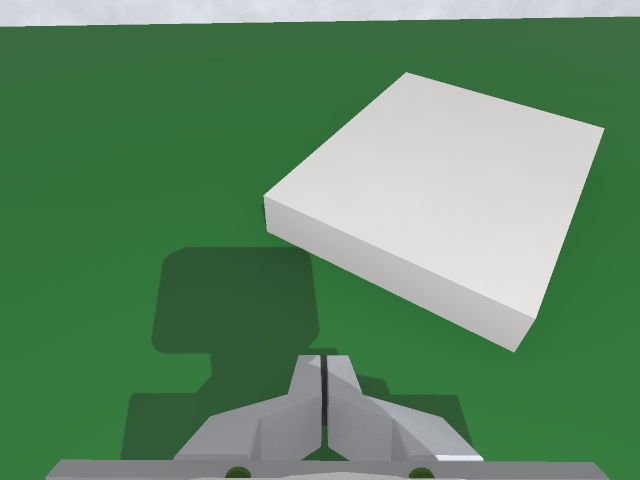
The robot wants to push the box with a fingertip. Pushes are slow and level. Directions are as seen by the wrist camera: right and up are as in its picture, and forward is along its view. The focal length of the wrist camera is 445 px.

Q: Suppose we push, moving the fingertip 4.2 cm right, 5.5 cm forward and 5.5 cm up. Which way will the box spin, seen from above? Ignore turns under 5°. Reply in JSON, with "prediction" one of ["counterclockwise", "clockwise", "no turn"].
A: {"prediction": "no turn"}
